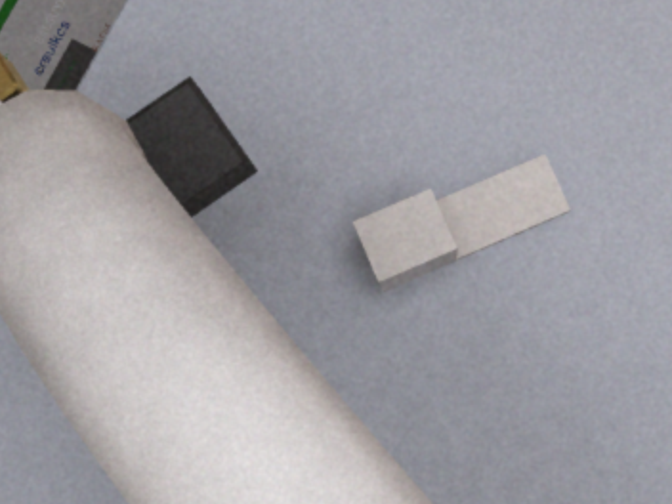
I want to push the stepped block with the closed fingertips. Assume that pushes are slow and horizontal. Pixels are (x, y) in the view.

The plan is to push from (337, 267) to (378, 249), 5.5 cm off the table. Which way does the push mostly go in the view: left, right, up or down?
right

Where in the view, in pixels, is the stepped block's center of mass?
(428, 234)

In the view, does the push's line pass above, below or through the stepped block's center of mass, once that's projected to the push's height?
Through it

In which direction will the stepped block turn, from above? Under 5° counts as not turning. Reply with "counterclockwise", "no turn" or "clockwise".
no turn
